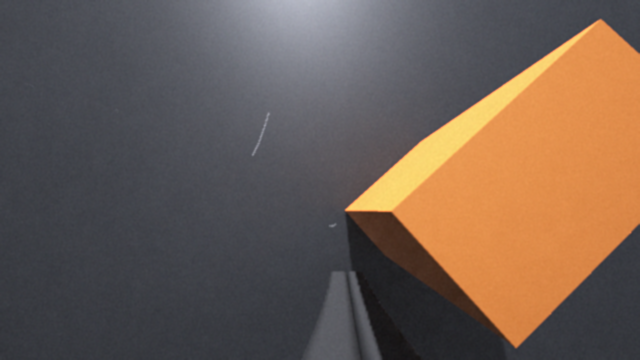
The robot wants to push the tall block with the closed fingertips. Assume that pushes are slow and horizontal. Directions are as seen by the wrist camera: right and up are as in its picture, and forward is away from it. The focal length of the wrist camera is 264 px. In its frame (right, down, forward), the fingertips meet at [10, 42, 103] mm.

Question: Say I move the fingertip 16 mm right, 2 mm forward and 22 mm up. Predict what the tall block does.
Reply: It slides along with almost no turn.

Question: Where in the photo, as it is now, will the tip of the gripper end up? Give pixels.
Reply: [385, 231]

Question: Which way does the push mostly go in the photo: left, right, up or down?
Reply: up

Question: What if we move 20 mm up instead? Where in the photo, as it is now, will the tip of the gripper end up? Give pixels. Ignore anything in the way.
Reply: [346, 236]

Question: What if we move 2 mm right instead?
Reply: [350, 287]
